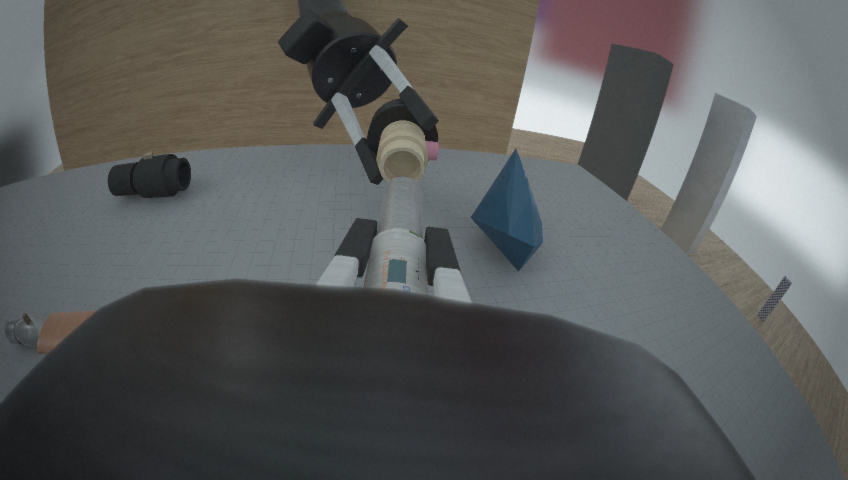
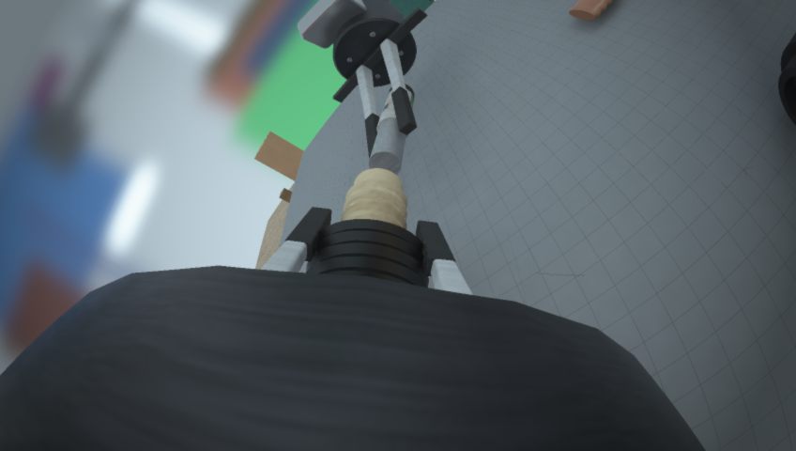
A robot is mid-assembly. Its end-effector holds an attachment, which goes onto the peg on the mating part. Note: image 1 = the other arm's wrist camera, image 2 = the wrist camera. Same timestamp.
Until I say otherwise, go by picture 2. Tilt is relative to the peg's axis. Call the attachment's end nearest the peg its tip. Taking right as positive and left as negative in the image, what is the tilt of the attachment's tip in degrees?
-3.6°

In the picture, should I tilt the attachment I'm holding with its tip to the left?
No

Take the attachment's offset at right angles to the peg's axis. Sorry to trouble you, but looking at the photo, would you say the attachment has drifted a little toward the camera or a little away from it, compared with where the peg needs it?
toward
